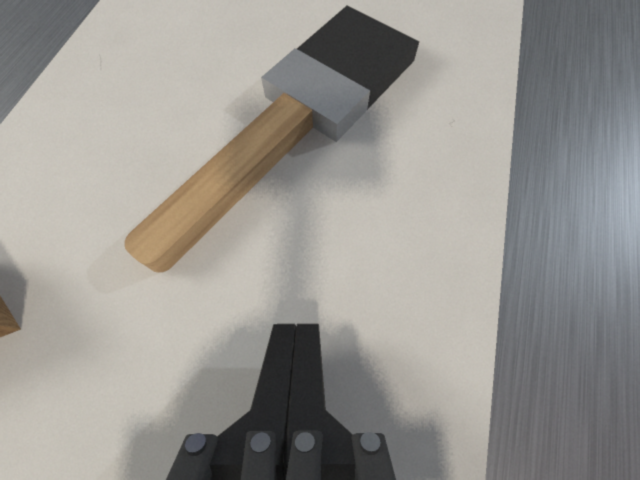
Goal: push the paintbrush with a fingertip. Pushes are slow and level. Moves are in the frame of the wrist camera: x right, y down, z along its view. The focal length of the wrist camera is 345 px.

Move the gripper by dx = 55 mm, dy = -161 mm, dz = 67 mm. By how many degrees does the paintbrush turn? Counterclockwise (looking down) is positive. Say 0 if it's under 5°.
11

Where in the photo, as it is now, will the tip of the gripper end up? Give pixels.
[404, 20]

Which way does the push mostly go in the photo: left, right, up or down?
up
